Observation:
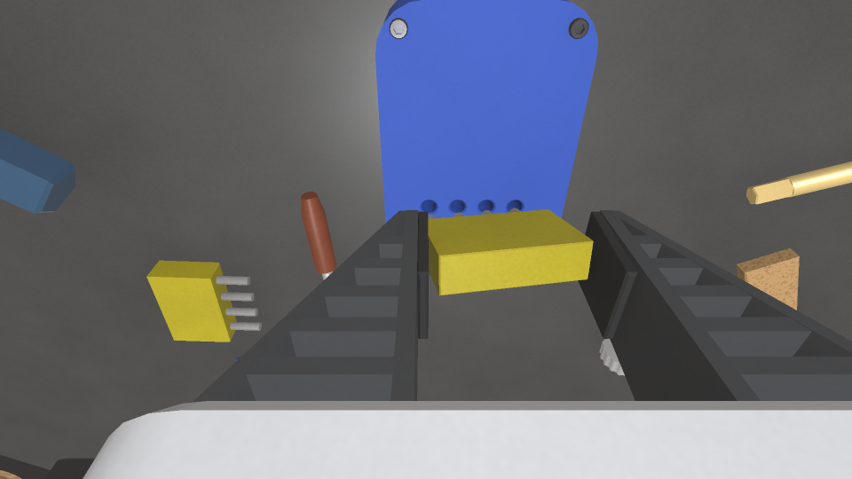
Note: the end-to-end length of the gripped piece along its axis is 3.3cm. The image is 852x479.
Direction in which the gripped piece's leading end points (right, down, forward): [-0.18, -0.38, 0.91]
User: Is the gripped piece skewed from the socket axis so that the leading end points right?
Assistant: No
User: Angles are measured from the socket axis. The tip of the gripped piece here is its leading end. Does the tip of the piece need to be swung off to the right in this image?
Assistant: Yes.
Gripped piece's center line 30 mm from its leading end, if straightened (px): (484,290)
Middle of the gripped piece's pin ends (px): (472,216)
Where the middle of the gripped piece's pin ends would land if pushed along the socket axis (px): (471,211)
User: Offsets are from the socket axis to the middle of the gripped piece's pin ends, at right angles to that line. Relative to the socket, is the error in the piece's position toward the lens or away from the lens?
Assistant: Away from the lens
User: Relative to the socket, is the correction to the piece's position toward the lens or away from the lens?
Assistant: Toward the lens
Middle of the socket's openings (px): (471,207)
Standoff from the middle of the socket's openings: 2.8 mm
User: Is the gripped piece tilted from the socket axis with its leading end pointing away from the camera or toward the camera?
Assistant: Away
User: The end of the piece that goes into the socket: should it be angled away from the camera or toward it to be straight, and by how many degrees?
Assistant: Toward the camera, 11°
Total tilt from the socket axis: 17°
